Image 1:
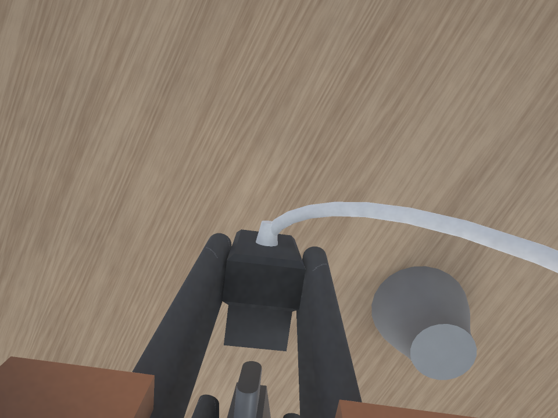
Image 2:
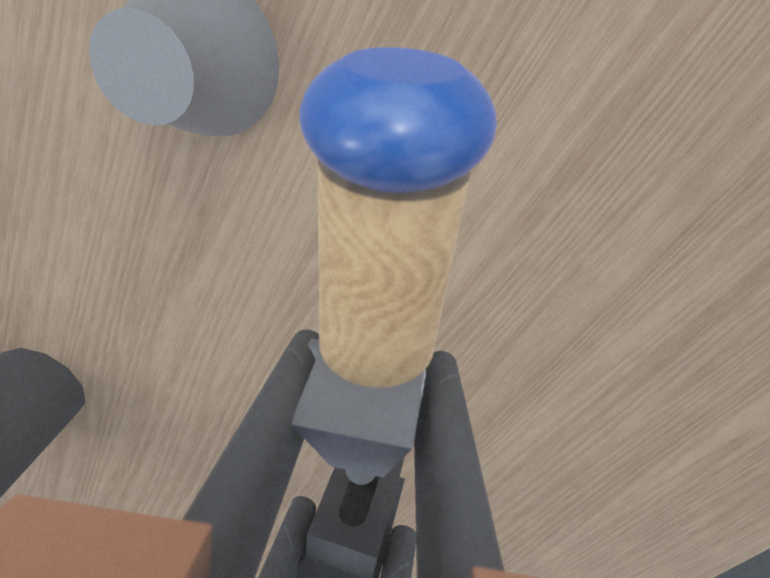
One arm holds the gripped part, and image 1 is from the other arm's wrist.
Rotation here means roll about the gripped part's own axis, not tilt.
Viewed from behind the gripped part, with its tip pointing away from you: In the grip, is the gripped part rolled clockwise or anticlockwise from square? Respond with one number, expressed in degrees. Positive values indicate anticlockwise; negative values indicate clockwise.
-5
